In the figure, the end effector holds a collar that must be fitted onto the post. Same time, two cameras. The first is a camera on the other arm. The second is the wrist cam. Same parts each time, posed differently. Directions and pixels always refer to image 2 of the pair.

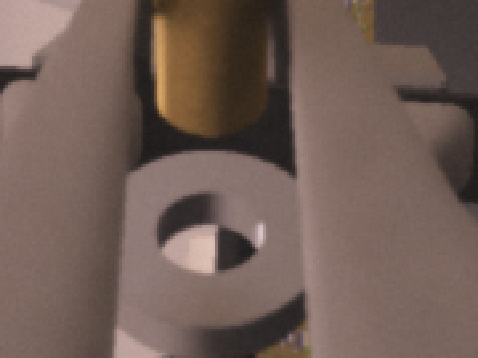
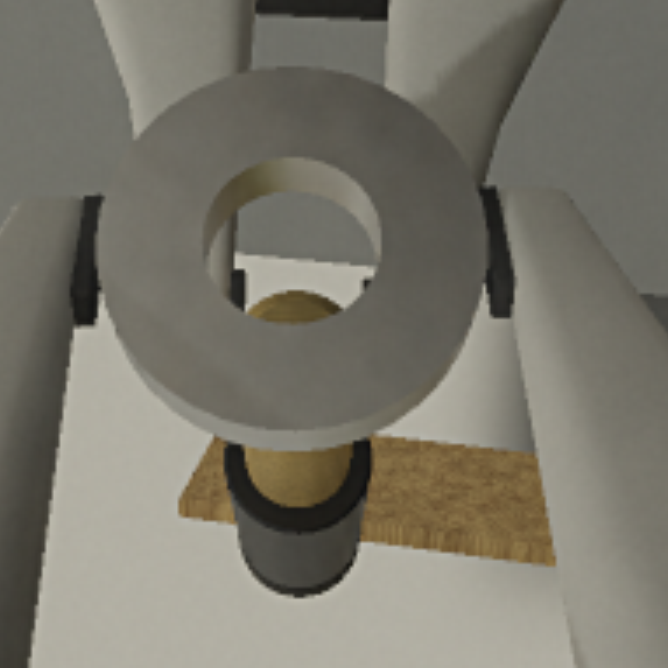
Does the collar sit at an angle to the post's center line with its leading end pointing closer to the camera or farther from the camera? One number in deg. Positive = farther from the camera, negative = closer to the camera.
0
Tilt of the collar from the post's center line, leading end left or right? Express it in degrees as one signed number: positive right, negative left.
0
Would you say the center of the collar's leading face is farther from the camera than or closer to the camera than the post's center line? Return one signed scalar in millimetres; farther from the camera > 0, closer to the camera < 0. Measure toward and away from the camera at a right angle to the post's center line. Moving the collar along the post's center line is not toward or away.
0.1
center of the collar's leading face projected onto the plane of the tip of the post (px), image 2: (294, 347)
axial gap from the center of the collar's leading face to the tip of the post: 24.9 mm

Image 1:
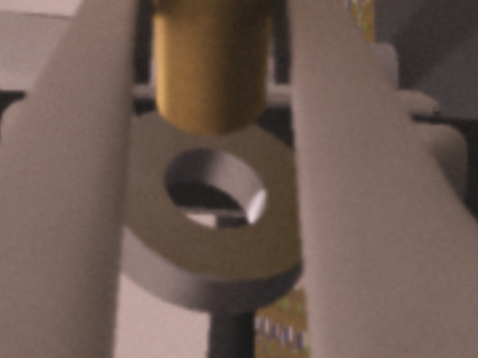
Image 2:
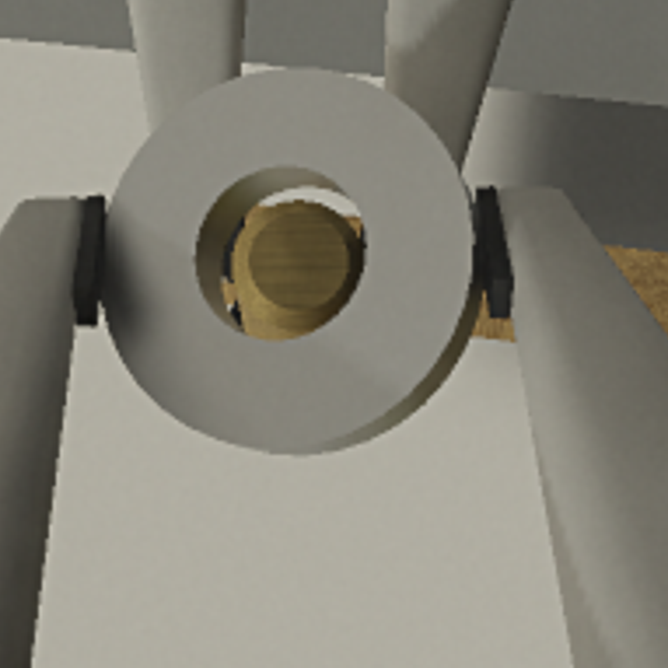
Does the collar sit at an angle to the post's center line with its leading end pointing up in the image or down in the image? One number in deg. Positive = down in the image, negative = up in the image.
0
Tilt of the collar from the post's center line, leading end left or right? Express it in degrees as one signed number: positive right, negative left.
15
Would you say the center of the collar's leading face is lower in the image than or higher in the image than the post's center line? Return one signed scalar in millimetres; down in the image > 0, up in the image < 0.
5.5
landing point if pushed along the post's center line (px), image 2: (301, 308)
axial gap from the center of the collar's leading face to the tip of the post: 21.0 mm

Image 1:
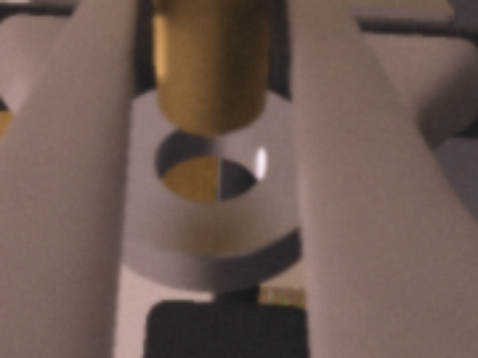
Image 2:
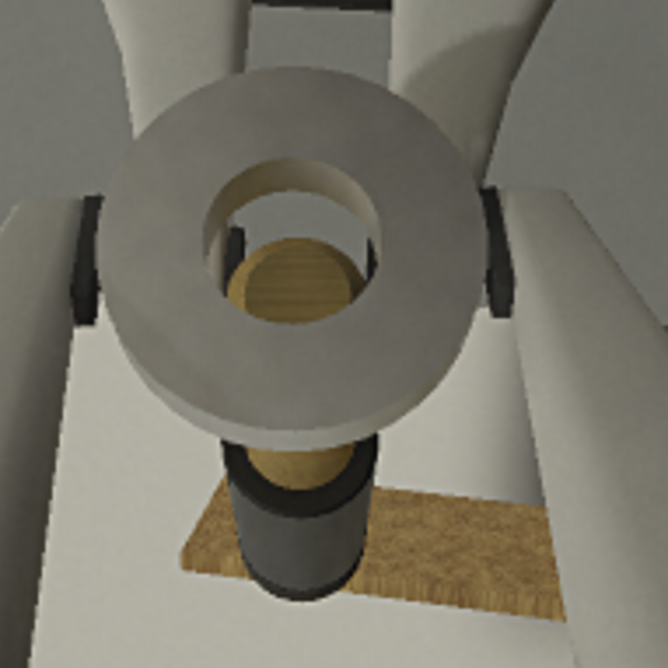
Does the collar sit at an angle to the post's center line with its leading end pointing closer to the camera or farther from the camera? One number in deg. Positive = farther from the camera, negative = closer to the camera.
2
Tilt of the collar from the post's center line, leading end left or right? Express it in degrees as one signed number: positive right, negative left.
0
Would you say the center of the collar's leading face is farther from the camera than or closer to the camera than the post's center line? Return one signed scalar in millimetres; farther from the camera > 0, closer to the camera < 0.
-2.0
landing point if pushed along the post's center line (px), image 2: (293, 313)
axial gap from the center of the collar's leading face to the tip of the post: 11.9 mm

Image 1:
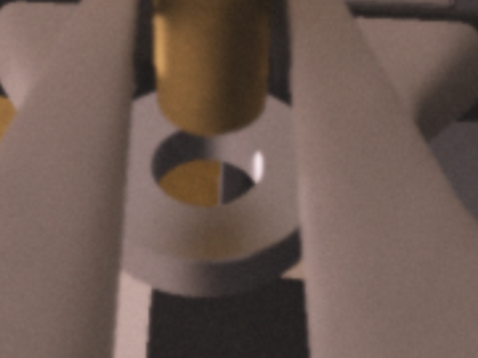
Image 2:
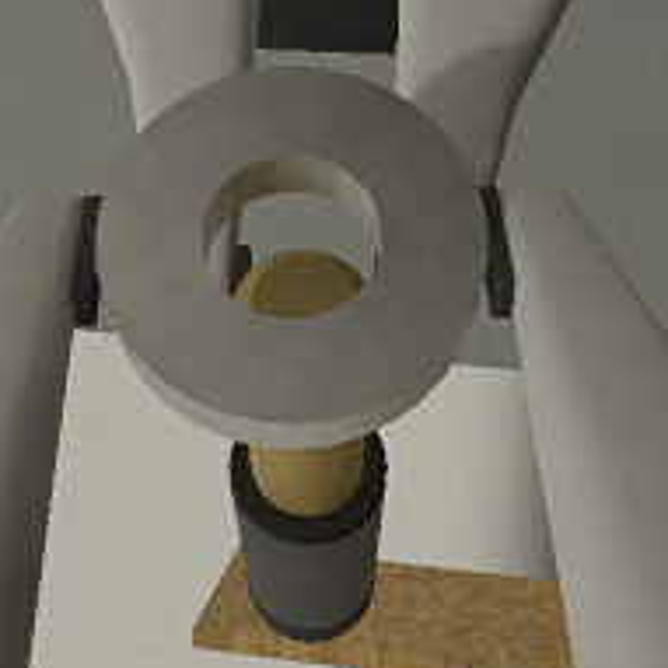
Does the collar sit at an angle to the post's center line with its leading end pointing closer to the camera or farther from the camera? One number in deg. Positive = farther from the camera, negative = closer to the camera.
3
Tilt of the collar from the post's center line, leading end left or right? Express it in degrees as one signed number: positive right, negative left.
-1
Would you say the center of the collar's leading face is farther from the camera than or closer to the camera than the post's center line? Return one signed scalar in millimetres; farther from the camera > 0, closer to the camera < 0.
-1.7
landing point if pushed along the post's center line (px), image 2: (294, 320)
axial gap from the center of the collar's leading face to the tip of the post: 12.5 mm
